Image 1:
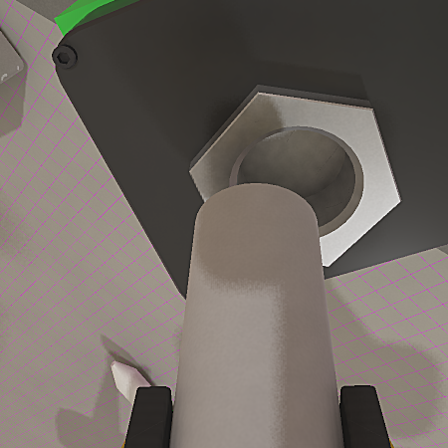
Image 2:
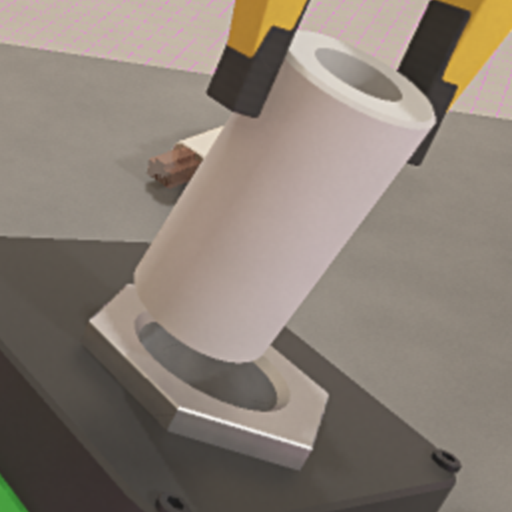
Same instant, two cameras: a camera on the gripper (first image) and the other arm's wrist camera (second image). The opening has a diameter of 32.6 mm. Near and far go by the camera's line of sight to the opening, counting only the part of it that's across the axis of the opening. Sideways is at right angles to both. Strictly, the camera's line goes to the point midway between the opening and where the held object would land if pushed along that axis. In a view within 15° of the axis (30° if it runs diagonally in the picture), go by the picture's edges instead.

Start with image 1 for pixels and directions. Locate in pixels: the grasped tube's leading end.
(256,228)
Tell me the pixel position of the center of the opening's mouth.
(296,187)
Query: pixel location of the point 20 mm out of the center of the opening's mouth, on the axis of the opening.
(302,230)
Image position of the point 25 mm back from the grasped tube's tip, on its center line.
(256,312)
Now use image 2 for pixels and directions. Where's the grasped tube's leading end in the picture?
(200,306)
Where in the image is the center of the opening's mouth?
(211,357)
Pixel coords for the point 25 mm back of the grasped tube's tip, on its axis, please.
(259,218)
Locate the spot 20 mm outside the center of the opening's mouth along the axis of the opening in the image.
(249,282)
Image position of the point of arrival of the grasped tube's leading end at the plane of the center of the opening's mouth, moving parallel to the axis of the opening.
(175,358)
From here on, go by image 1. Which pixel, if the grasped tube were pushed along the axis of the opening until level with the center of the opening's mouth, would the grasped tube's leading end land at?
(255,199)
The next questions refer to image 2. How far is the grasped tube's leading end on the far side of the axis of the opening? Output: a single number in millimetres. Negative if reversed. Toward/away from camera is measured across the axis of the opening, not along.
-9.7
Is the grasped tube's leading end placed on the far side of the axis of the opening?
no
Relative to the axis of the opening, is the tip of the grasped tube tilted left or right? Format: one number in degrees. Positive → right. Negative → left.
-6
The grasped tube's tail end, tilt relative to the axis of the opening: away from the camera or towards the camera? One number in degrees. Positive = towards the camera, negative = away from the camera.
10
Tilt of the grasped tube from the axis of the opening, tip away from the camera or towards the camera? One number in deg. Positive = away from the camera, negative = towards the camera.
10
